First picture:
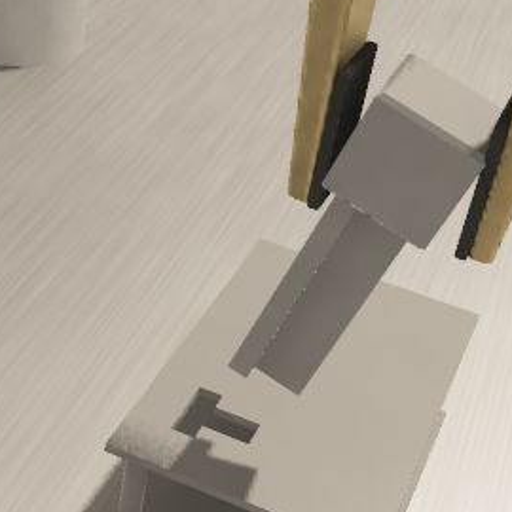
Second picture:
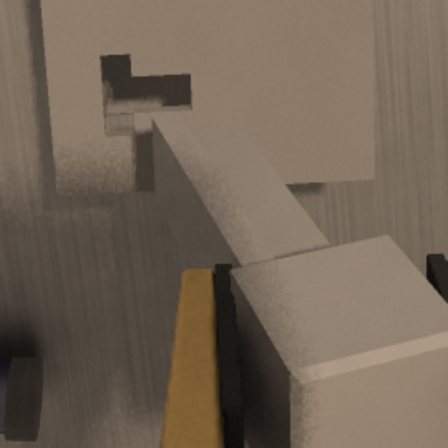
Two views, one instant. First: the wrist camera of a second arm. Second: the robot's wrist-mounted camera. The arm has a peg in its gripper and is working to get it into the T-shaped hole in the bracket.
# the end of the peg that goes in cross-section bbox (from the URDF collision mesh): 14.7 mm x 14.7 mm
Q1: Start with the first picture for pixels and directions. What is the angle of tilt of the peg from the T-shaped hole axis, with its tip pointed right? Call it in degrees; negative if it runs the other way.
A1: -16

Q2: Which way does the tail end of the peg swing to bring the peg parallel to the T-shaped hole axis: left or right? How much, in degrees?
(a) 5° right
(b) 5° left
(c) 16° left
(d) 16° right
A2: c

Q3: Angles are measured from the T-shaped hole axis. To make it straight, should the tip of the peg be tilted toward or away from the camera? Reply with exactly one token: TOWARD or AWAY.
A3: TOWARD

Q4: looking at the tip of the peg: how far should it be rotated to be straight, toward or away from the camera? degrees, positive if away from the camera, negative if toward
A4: -3°

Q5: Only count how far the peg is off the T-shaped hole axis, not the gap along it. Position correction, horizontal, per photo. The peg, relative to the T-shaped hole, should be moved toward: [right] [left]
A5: Left

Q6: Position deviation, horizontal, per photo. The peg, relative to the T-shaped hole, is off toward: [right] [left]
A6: Right

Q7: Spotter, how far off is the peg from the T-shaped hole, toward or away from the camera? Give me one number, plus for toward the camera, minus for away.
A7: +3.0 mm

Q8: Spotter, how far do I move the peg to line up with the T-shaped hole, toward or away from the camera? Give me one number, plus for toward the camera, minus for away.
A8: -3.0 mm
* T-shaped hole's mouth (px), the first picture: (219, 420)
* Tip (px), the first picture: (272, 367)
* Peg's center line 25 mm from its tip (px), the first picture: (330, 280)
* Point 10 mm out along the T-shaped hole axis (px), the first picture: (227, 384)
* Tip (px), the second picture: (197, 150)
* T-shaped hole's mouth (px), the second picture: (147, 94)
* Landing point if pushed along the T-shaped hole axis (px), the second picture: (195, 97)
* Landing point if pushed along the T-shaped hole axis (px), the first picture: (256, 438)
